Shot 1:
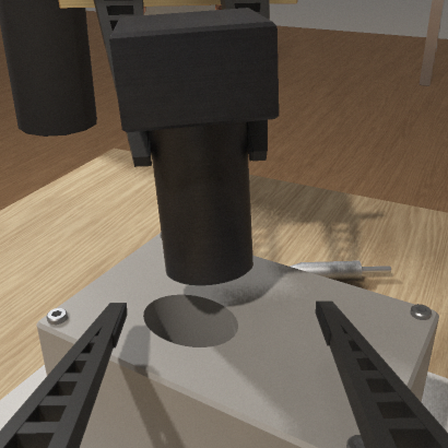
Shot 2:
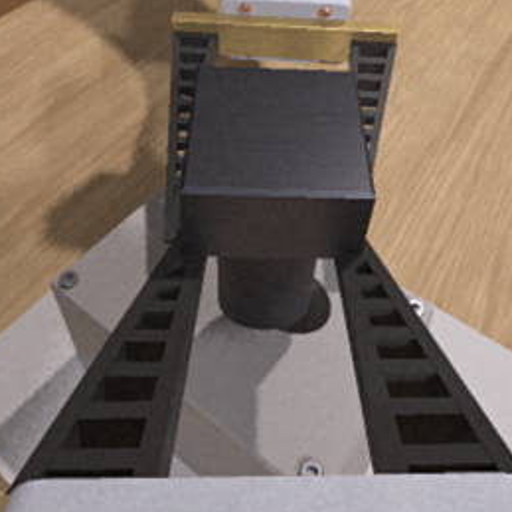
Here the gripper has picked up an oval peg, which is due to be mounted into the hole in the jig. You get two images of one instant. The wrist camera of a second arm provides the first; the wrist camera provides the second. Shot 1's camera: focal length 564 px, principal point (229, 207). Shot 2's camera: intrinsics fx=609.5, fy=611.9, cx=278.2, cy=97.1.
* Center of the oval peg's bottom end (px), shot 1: (210, 270)
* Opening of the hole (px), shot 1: (190, 319)
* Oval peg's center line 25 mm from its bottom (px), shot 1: (204, 200)
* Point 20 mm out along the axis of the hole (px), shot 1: (187, 267)
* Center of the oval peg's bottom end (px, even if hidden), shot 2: (263, 300)
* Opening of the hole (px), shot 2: (286, 296)
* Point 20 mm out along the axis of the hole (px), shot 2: (287, 260)
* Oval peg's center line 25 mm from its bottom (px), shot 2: (267, 256)
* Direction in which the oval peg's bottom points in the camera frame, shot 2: [-0.06, 0.74, 0.68]
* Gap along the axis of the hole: 0.012 m
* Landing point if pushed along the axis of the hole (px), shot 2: (264, 321)
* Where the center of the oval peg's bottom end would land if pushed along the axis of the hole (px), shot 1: (210, 300)
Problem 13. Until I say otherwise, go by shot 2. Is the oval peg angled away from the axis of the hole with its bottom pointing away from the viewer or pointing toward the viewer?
Away
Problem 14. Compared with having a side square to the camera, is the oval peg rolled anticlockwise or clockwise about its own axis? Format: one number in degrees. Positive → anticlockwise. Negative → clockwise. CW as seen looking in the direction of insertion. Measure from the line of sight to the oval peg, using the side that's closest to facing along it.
4
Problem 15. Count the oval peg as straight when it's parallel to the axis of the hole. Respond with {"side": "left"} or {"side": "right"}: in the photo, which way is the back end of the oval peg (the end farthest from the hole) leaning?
{"side": "right"}
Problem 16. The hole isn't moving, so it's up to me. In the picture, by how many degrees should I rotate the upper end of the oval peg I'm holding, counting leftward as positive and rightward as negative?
3°
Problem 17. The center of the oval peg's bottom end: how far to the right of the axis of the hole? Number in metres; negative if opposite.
-0.007
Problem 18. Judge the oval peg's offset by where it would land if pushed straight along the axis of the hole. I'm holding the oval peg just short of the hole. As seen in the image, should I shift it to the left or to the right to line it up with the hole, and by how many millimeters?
To the right, 7 mm
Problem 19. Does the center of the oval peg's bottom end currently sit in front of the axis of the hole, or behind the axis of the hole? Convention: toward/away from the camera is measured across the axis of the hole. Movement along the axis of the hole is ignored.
In front
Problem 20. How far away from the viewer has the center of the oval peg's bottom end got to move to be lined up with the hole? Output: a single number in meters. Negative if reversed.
0.009
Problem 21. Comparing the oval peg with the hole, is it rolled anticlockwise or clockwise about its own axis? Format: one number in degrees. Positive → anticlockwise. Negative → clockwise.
37
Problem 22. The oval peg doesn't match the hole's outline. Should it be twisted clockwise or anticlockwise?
clockwise
